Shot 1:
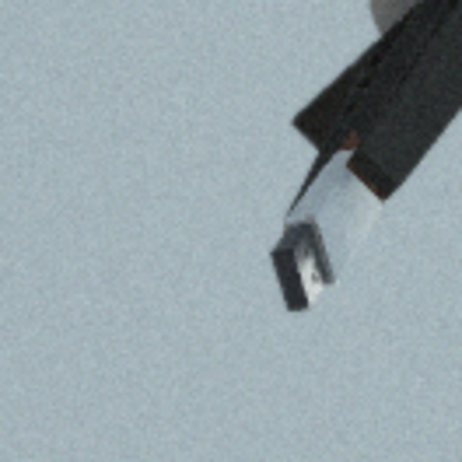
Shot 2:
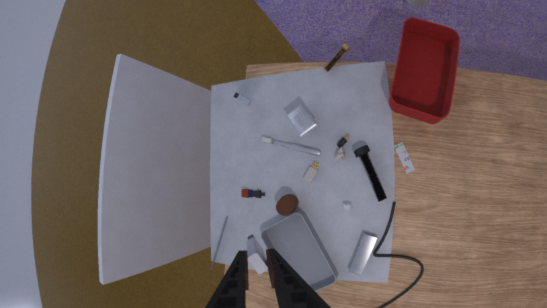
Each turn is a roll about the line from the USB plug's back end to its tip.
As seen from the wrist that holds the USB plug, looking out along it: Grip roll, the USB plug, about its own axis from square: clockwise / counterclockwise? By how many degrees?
Counterclockwise, 30 deg

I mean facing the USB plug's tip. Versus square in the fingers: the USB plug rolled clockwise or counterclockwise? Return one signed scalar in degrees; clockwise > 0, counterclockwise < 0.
30
